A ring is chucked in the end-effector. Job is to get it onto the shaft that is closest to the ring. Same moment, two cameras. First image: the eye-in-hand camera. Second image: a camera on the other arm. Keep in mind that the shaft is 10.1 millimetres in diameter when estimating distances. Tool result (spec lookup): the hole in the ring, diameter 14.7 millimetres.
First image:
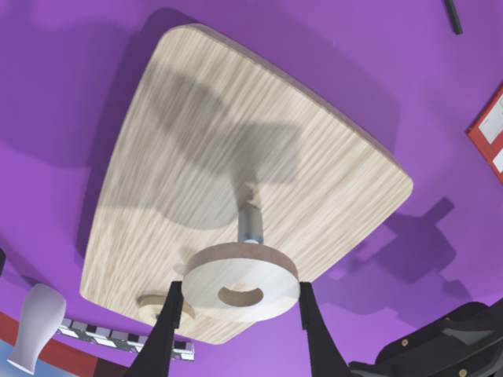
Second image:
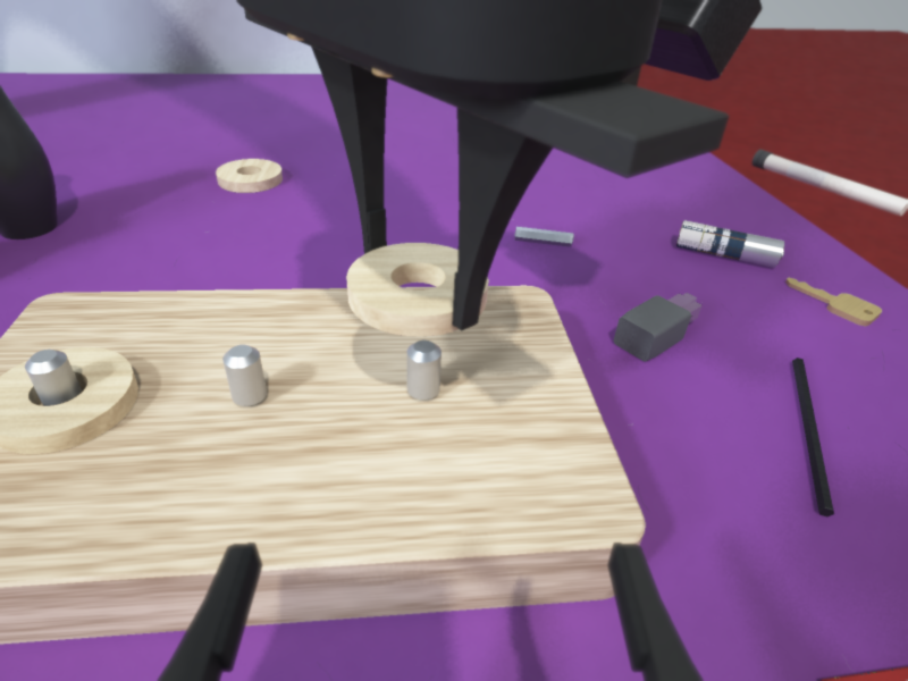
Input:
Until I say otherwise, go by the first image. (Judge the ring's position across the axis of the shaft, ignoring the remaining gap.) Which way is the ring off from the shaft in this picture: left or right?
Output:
left
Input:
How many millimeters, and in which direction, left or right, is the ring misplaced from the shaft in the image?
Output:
3.2 mm, left
